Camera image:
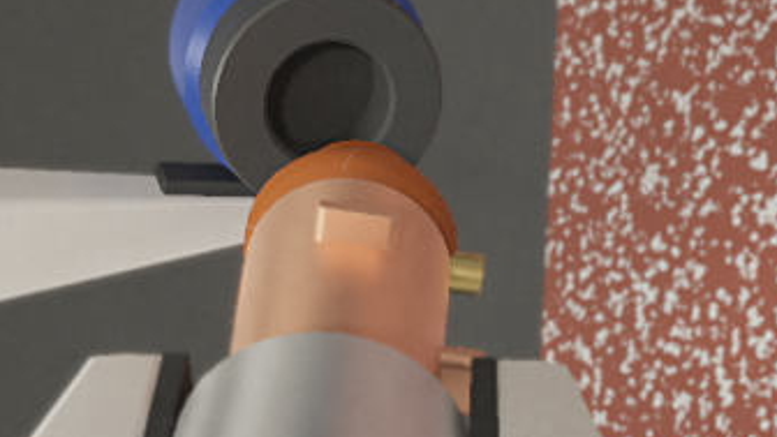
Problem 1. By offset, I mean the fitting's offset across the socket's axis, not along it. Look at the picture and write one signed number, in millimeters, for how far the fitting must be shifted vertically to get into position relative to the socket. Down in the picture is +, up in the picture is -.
-6 mm

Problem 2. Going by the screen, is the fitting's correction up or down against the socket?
The correction is up on the screen.

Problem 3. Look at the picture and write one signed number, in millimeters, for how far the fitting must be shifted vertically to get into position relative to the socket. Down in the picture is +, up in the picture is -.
-6 mm

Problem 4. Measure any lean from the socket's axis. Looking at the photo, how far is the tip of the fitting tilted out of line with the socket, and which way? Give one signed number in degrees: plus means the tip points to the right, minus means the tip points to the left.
18°

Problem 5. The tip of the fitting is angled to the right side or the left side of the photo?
It is angled to the right side.

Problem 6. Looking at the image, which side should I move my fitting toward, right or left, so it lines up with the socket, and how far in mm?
Right, 1 mm

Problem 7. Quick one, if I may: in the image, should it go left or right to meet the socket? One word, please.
right
